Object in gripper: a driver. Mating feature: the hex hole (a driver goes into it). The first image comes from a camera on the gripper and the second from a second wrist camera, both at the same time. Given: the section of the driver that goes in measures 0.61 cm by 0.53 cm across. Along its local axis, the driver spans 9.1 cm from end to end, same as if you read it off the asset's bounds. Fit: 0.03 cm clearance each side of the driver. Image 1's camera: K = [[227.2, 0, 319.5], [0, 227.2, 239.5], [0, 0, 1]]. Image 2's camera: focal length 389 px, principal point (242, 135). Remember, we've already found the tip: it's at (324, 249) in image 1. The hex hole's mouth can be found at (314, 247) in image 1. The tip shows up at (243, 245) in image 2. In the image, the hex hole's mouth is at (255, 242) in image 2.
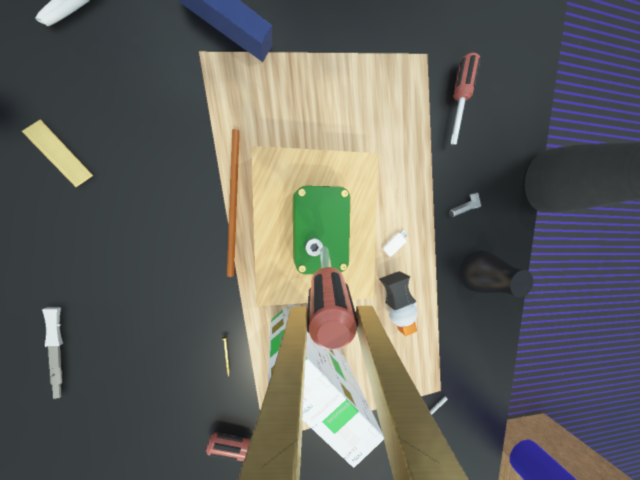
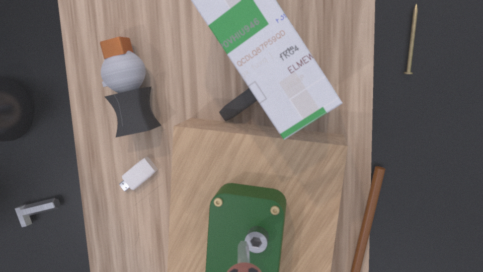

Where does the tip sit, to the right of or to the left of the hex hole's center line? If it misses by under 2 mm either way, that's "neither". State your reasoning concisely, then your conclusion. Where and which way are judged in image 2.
Tip at (243, 245), hex hole at (255, 242)
Gap along the axis ≈ 7.2 mm
Pushed straight in, it lands at (245, 239)
Its miss has a component of 10.6 px to the left
Scale that way ≈ 1.75 px/mm
Offset = 10.6 / 1.75 = 6.1 mm
Final answer: left
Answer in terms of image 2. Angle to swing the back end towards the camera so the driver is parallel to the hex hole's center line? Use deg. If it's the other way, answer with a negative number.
-12
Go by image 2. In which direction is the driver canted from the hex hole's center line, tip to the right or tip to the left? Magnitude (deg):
7° left
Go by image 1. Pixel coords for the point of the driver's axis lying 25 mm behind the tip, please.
(325, 263)
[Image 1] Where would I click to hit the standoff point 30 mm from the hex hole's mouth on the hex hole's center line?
(322, 254)
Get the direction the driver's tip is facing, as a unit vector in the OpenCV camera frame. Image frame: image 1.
[-0.02, -0.29, 0.96]
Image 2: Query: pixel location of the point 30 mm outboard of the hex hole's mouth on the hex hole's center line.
(246, 269)
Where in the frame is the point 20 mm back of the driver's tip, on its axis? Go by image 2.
(243, 257)
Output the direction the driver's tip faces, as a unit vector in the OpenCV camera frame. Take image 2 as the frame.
[-0.01, -0.03, 1.00]
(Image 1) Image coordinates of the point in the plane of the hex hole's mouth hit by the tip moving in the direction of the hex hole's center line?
(322, 248)
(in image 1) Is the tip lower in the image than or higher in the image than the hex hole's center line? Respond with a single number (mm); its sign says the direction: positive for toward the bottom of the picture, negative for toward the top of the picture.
+0.7
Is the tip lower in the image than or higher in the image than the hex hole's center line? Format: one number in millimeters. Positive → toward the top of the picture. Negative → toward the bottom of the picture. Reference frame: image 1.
-0.7
